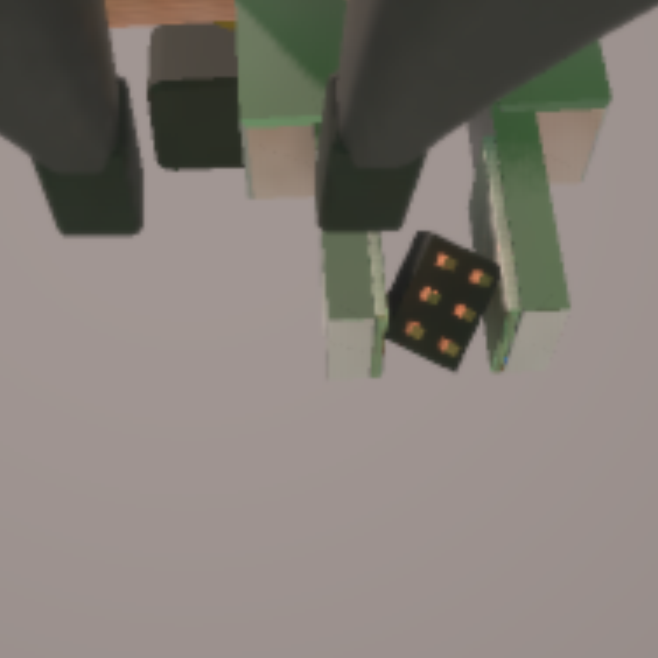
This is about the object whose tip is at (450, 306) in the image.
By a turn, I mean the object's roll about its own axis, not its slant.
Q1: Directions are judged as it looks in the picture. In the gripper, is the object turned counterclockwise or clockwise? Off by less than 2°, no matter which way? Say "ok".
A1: clockwise

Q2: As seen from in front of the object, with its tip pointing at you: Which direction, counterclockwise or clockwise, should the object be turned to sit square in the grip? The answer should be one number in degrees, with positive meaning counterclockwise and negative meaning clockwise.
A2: 29

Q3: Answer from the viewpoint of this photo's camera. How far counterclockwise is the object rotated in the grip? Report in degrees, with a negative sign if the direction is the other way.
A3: -29
